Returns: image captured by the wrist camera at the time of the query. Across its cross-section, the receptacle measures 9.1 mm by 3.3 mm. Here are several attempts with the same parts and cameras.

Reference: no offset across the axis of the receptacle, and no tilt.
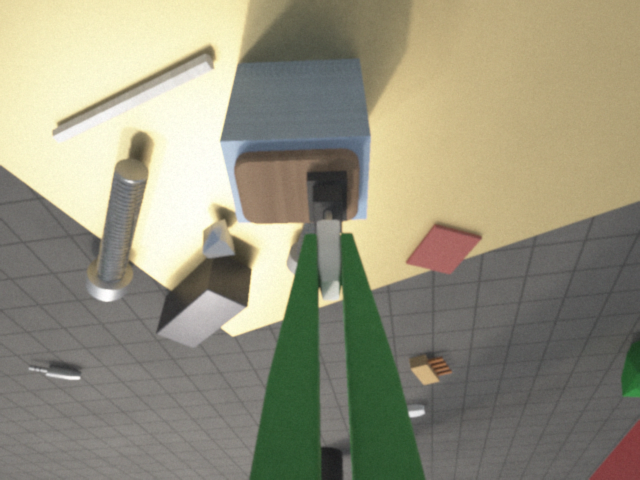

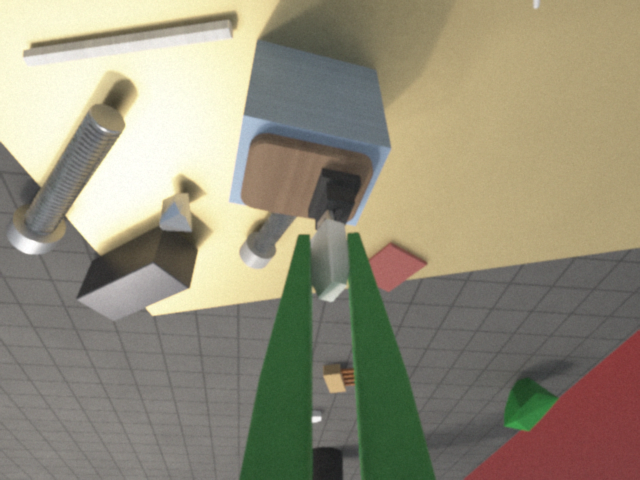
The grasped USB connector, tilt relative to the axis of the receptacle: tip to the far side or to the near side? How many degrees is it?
near side, 2.0 deg
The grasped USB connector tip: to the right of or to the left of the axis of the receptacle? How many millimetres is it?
left, 3.3 mm
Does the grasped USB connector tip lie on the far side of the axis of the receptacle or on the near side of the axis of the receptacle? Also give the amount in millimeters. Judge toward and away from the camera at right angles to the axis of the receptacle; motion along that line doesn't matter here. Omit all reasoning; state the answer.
near side, 0.5 mm
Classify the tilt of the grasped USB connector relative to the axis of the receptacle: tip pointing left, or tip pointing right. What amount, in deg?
left, 3.1 deg
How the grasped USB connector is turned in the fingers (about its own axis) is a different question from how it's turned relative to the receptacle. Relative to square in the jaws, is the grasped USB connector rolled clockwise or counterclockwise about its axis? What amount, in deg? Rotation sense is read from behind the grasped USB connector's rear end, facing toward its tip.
clockwise, 29.0 deg
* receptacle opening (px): x=334, y=217
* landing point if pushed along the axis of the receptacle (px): x=324, y=217
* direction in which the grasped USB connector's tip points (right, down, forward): [-0.07, -0.75, 0.65]
